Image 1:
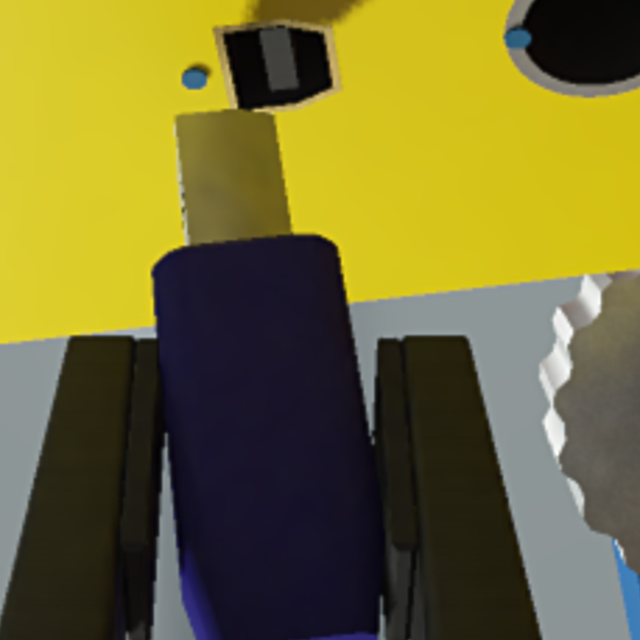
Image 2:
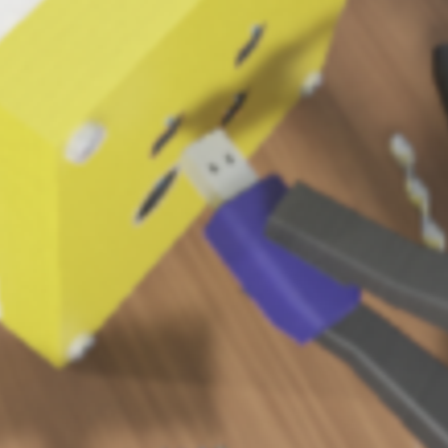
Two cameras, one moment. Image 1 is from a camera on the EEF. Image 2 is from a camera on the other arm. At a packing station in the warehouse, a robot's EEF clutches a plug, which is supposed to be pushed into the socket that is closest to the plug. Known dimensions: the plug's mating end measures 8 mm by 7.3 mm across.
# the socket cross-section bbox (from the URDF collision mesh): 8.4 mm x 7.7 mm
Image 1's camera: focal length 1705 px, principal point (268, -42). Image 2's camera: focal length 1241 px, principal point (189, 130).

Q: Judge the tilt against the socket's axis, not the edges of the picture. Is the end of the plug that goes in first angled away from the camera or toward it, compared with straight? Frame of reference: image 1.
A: toward
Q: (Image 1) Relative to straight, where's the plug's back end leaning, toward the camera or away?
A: It's leaning away from the camera.
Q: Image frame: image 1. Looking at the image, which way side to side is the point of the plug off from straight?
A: Left
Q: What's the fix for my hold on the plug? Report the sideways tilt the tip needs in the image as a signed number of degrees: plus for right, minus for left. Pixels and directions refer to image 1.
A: 5°
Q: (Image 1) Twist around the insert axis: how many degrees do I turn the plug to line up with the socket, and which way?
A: 8°, counterclockwise
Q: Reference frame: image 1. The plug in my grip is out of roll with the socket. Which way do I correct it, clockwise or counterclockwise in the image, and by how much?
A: Counterclockwise, by 8°.
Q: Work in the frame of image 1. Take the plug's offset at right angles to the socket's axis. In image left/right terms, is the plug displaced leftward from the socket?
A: Yes
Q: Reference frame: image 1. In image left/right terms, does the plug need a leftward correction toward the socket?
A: No
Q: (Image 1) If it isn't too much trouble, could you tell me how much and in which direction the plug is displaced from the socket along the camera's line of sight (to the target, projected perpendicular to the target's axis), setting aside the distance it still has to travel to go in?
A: 0.8 mm away from the camera
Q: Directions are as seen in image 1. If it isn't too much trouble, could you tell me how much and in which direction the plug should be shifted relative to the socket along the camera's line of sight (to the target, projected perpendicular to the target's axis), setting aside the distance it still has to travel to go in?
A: 0.8 mm toward the camera
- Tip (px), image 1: (224, 136)
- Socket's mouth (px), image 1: (279, 66)
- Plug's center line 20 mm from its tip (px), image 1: (258, 391)
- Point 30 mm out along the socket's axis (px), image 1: (297, 389)
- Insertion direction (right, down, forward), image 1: [-0.03, -0.63, 0.77]
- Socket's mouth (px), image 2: (165, 137)
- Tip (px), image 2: (196, 148)
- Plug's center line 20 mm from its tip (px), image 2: (266, 238)
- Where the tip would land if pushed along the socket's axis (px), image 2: (166, 126)
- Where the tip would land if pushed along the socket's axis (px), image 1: (223, 75)
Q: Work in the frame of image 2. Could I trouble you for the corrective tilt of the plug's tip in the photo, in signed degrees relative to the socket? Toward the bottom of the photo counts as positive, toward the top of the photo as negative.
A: +15°
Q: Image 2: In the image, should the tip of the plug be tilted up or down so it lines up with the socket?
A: down
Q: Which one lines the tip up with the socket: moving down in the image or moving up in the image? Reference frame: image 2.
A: Down
